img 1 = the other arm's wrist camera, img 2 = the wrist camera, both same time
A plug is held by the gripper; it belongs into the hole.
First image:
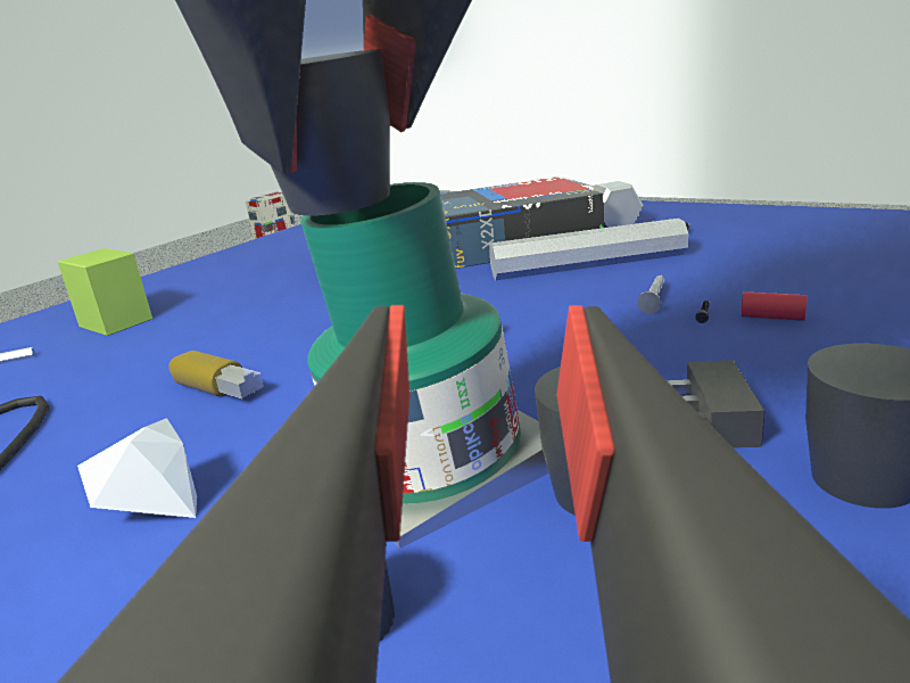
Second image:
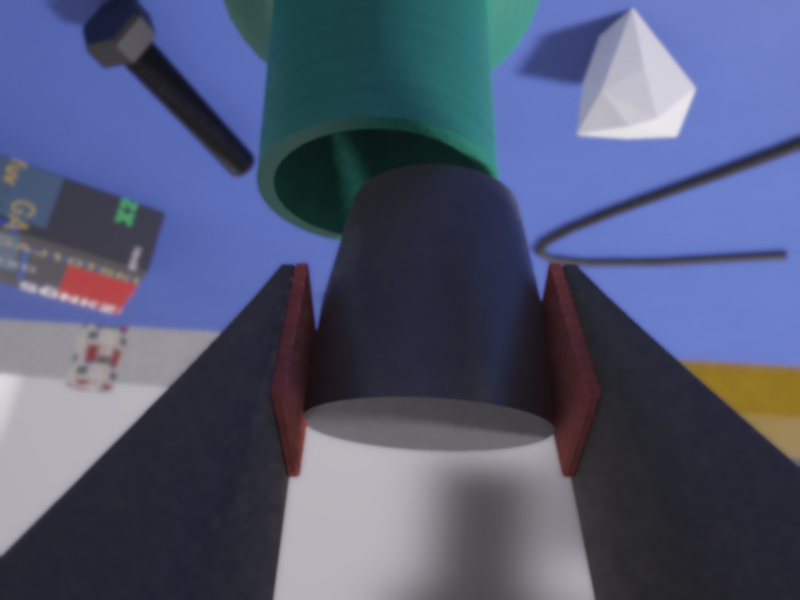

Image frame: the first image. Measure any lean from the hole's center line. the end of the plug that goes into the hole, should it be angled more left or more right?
right
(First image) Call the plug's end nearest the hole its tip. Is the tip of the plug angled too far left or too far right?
Too far left
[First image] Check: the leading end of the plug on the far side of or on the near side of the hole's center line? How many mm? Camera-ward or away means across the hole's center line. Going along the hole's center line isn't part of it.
Near side, 5.2 mm
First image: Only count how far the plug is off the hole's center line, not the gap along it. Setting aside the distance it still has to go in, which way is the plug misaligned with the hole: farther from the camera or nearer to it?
Nearer
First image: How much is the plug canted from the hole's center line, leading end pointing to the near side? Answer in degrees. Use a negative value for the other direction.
0
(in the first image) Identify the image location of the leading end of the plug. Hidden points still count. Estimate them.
(340, 200)
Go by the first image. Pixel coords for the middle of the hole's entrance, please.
(370, 203)
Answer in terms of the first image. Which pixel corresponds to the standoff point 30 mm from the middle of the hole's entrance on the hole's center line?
(340, 89)
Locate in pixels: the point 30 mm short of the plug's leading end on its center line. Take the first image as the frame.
(315, 80)
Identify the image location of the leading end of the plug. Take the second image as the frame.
(435, 213)
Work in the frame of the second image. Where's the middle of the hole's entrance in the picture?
(378, 192)
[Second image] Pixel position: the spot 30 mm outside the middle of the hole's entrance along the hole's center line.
(375, 371)
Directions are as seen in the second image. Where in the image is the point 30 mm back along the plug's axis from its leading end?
(427, 395)
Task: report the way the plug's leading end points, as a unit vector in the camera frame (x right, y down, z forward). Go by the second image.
[0.06, -0.92, 0.40]
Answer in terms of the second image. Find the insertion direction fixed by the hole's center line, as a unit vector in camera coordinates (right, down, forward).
[0.00, -0.93, 0.36]
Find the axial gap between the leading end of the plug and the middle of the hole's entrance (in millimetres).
3.8 mm
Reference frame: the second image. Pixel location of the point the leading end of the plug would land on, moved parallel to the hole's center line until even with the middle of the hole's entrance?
(434, 192)
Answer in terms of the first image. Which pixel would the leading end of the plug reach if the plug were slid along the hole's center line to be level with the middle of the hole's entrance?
(343, 214)
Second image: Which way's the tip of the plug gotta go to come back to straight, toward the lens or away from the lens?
Toward
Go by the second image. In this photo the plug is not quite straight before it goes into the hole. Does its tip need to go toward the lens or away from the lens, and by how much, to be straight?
Toward the lens, 2°
